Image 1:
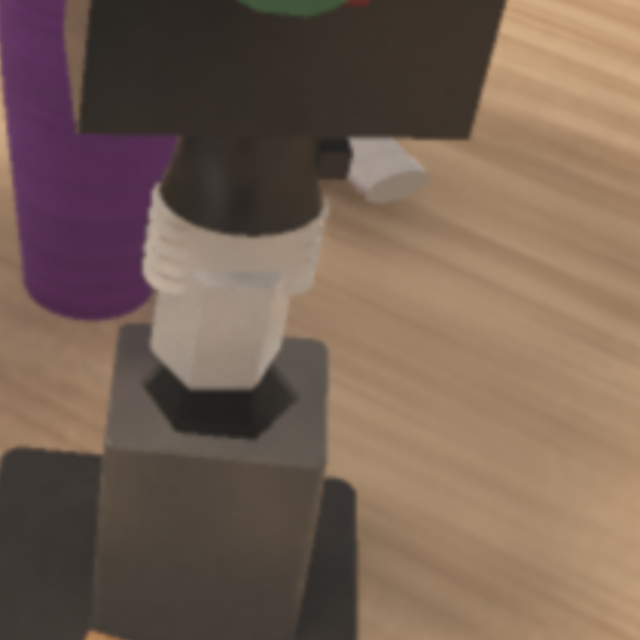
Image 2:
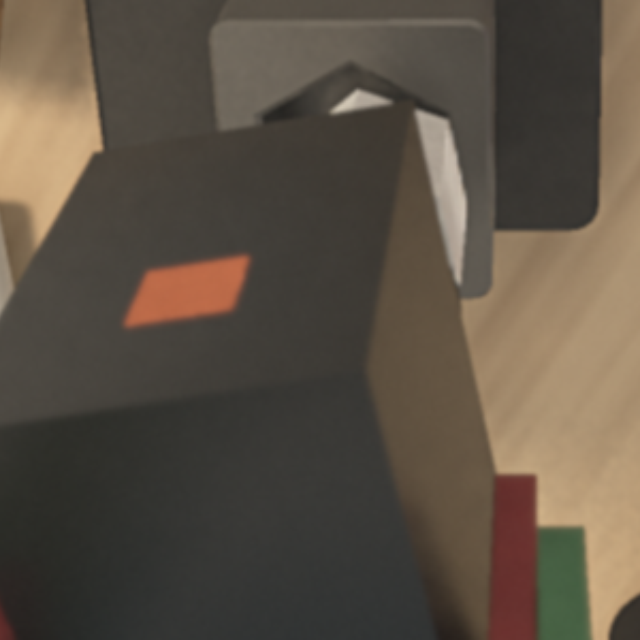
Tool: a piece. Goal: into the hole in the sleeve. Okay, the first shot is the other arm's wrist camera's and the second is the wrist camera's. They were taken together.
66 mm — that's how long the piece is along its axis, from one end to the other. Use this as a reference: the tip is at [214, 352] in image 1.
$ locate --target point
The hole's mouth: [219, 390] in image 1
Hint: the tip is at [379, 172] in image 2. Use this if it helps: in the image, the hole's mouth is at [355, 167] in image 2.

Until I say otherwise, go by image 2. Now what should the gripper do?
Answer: Swing the piece's rear end 2.3° toward the camera, pivoting on its tip. Twist it 9.9° clockwise, as seen from its rear end. Shift the piece 2 mm left and 2 mm away from the camera. Then guide it straight in.
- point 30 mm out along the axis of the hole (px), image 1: [246, 175]
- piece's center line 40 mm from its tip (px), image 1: [266, 54]
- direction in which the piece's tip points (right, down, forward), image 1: [-0.04, 0.71, 0.71]
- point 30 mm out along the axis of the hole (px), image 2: [318, 334]
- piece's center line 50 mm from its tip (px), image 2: [304, 546]
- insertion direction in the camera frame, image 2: [-0.01, -0.44, 0.90]
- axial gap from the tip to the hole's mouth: 4 mm
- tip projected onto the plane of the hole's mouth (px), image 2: [382, 155]
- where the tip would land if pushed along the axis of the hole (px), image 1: [211, 376]

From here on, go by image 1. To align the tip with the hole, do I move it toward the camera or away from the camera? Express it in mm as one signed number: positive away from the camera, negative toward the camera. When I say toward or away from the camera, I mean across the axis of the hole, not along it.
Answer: -2

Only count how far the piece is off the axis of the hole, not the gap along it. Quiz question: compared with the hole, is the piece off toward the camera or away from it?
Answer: Away from it
